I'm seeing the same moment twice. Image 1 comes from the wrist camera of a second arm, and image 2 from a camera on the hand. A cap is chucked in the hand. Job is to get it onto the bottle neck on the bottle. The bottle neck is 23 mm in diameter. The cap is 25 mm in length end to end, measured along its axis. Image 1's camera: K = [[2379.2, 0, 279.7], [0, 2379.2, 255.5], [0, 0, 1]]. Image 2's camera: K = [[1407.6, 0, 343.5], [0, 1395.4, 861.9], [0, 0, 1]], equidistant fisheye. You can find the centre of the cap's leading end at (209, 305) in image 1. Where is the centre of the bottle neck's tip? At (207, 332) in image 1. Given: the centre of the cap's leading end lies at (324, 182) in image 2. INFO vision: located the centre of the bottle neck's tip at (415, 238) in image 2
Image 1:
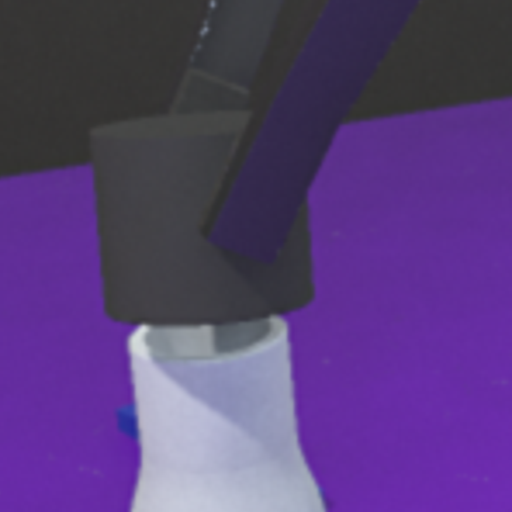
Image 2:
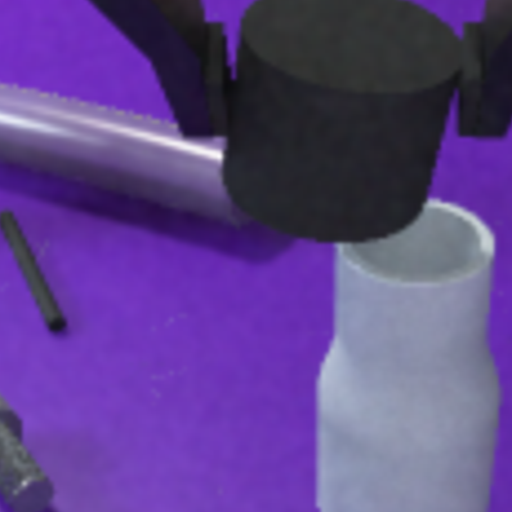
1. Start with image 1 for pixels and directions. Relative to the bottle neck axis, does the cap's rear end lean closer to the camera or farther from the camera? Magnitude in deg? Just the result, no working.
9 degrees farther

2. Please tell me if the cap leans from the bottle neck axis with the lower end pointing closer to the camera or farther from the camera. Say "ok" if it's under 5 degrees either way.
closer

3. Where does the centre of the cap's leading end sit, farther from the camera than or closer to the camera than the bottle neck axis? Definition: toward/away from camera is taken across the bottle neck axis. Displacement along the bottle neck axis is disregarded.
closer

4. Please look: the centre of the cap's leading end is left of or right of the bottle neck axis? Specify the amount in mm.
1 mm right

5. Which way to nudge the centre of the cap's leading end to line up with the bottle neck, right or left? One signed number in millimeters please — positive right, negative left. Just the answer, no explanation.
-1
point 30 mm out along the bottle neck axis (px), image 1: (187, 134)
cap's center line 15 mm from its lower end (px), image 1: (201, 199)
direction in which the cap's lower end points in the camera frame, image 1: [0.07, 0.98, 0.16]
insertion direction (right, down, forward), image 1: [0.09, 0.94, 0.32]
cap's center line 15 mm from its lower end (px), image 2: (340, 97)
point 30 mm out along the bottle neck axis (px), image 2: (423, 62)
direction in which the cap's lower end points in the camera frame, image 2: [-0.15, 0.43, 0.89]
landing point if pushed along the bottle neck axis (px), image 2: (324, 231)
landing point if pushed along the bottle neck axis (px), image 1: (215, 364)

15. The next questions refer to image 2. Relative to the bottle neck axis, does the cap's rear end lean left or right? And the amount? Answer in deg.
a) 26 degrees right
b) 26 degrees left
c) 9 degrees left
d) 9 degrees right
d

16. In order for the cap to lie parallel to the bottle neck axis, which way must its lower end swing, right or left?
right
